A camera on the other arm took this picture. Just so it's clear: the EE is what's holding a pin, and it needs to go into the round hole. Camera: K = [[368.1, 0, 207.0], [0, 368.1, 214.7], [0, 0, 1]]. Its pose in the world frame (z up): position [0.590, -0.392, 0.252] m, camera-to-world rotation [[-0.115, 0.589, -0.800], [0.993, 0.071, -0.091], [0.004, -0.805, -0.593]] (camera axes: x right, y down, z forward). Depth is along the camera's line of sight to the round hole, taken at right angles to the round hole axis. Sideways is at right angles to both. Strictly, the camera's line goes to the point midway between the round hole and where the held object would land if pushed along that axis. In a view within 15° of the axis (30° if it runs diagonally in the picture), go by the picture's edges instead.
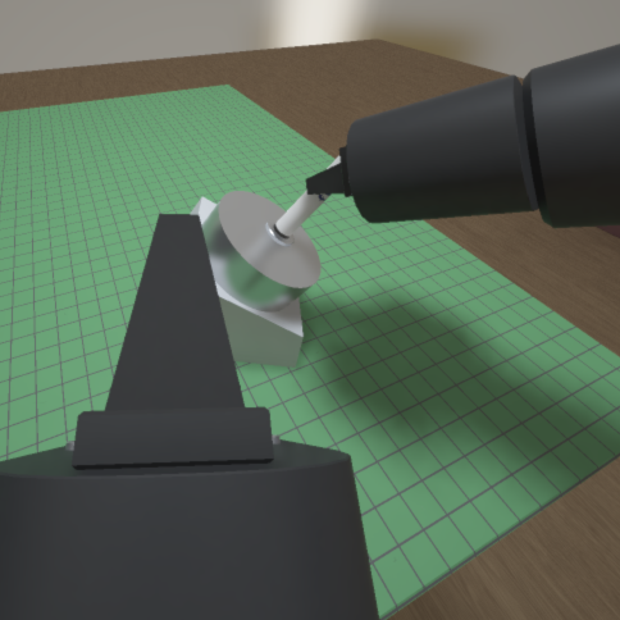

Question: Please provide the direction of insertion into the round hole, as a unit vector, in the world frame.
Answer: [0.00, -0.50, -0.87]
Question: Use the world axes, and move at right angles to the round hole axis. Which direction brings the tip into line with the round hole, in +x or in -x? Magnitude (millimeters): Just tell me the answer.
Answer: 0.0 mm
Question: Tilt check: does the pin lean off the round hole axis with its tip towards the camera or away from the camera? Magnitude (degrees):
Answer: 0°
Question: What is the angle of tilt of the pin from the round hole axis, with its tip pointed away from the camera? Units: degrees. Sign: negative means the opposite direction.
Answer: 0
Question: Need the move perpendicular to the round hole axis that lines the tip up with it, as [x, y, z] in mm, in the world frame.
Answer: [0.0, 0.0, 0.0]
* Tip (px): [283, 228]
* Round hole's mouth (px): [281, 231]
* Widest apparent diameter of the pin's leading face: 19 px
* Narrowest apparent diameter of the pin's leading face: 9 px
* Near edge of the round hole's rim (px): [278, 234]
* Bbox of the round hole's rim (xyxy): [273, 223, 289, 238]
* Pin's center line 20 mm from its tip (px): [301, 210]
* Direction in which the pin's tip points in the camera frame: [-0.50, 0.66, 0.56]
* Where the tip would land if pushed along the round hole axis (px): [281, 231]
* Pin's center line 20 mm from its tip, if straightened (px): [301, 210]
